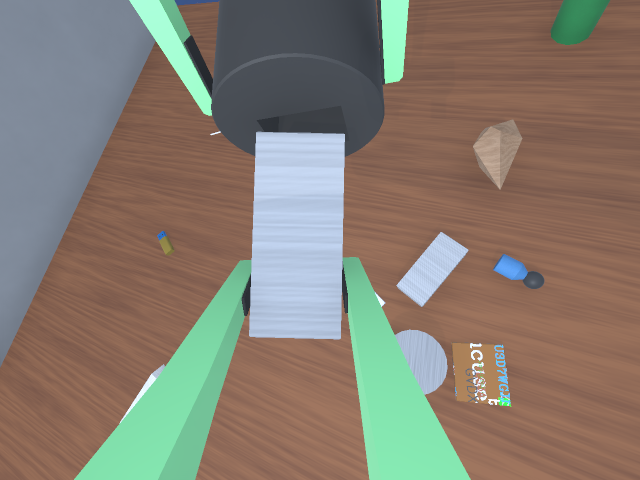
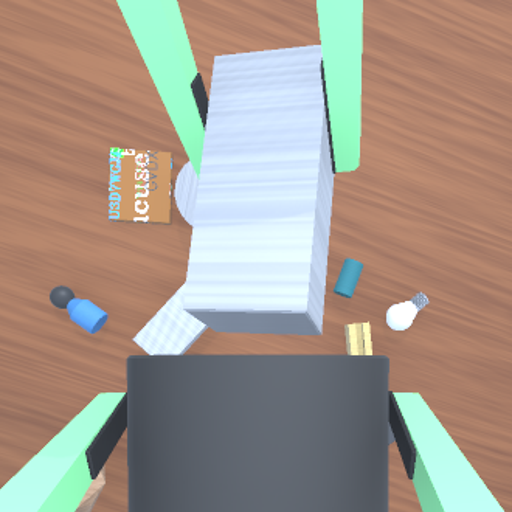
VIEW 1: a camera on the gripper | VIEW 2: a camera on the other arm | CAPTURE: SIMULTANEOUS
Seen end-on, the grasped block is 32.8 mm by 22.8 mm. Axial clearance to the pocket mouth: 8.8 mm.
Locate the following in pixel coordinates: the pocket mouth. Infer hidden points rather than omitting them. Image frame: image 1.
(305, 131)

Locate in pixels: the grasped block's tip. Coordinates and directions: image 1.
(302, 143)

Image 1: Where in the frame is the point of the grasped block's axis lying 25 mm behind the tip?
(300, 204)

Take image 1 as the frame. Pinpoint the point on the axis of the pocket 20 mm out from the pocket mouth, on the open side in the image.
(306, 173)

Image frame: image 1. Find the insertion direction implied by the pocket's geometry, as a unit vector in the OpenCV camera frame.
[-0.02, -0.97, 0.24]

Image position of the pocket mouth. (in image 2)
(256, 356)

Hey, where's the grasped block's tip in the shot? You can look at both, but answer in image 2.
(255, 323)

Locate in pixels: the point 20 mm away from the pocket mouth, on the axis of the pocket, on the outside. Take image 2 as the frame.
(256, 285)

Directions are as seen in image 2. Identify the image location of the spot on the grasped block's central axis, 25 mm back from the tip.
(264, 238)

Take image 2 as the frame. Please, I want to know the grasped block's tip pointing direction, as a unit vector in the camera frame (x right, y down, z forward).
[-0.09, 0.98, -0.15]

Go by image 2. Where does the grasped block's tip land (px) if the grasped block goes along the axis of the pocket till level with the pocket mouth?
(255, 356)

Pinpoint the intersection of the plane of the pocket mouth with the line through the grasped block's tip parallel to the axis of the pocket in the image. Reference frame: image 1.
(302, 124)

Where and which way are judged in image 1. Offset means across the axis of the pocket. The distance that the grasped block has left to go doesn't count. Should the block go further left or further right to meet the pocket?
right

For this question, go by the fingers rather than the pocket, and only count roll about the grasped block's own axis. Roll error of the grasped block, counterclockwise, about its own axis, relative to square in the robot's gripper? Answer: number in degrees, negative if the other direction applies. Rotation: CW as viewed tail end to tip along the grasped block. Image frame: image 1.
0.0

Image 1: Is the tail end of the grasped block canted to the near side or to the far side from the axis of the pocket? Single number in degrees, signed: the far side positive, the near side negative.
11.3

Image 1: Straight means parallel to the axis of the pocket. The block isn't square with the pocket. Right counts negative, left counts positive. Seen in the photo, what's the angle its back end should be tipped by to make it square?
-1.9°

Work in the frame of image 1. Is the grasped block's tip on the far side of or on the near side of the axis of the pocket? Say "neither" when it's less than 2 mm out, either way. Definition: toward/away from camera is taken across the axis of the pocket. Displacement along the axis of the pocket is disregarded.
near side

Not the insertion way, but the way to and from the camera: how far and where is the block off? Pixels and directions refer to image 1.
4.7 mm too close to the camera

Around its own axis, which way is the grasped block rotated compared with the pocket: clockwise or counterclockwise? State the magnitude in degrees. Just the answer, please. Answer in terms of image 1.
12.8° clockwise

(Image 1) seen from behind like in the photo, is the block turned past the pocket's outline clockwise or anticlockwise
clockwise

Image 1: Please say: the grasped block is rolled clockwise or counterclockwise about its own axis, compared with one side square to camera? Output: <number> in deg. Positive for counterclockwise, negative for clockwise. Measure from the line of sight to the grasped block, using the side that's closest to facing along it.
4.3

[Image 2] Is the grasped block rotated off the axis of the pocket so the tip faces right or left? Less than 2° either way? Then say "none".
left

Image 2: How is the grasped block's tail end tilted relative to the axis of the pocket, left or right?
right
